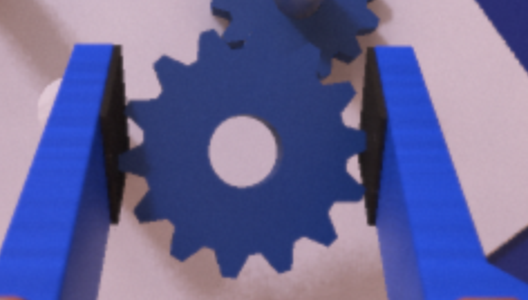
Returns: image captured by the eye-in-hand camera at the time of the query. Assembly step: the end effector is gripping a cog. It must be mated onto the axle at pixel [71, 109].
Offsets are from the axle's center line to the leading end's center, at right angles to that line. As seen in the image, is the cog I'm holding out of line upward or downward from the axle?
downward
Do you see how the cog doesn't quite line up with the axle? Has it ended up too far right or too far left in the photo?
It's ended up too far right.
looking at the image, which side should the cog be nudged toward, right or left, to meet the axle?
left
